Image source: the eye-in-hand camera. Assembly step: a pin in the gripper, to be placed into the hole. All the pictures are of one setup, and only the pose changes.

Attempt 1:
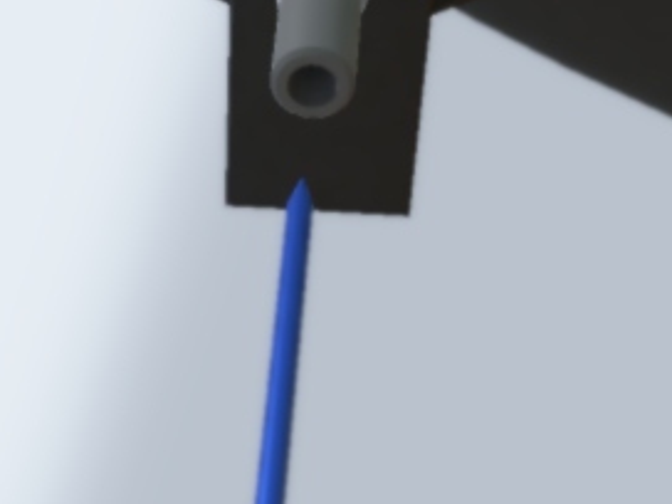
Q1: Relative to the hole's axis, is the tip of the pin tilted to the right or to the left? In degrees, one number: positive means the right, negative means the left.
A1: 0
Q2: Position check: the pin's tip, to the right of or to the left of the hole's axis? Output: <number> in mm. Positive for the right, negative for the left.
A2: 0
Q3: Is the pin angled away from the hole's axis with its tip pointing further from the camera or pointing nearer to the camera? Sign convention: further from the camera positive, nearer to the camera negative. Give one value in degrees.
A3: 0
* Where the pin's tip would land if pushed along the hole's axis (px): (312, 86)
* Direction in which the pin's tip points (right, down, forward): [0.11, -0.82, 0.56]

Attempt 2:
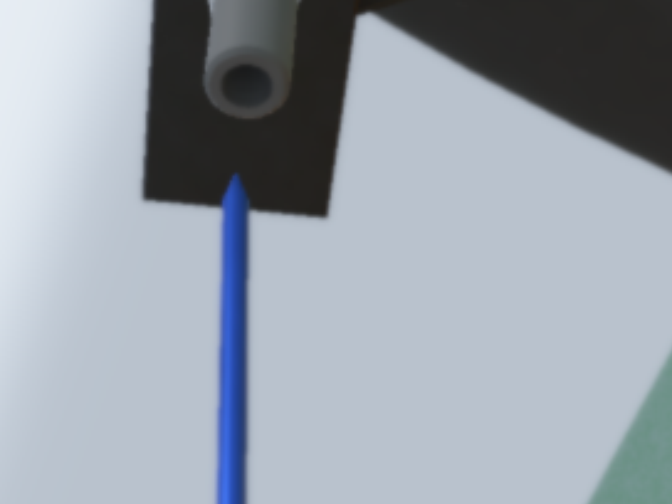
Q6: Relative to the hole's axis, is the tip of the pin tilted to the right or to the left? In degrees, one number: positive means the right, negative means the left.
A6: -4
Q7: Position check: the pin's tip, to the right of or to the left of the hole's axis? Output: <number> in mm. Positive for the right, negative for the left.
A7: 0
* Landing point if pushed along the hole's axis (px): (243, 103)
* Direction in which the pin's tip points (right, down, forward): [0.03, -0.83, 0.56]

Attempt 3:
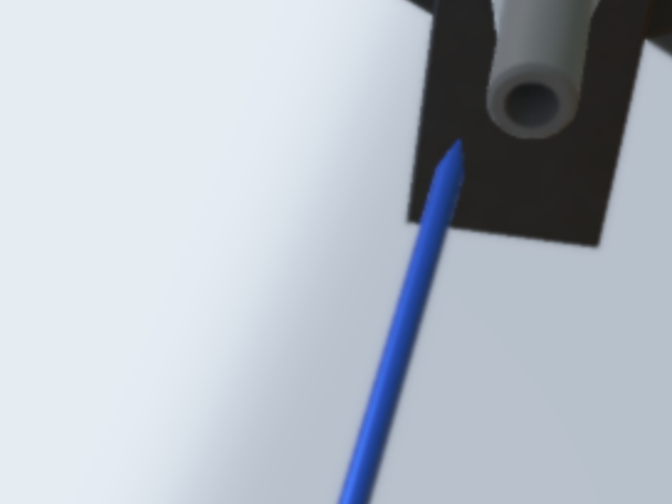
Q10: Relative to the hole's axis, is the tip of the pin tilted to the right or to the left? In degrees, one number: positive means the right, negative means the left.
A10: 4
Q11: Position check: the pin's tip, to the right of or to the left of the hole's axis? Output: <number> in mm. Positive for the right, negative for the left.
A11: -4
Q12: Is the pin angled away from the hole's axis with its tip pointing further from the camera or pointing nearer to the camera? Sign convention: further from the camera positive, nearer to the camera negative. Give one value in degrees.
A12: -6
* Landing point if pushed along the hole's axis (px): (470, 85)
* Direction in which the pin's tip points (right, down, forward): [0.28, -0.84, 0.45]

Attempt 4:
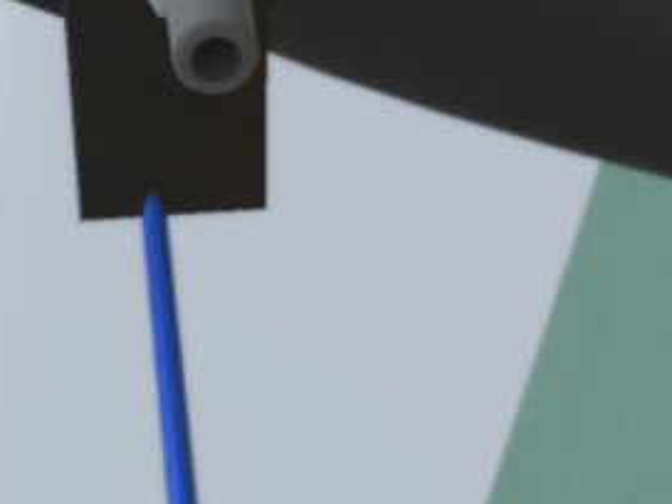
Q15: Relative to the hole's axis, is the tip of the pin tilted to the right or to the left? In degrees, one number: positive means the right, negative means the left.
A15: 0
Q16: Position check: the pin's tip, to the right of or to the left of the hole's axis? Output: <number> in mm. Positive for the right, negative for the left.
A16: -6
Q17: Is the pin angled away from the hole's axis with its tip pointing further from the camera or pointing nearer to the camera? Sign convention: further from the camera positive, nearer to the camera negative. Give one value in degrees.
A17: 0
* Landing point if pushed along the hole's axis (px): (144, 119)
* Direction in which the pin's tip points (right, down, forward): [-0.07, -0.81, 0.58]
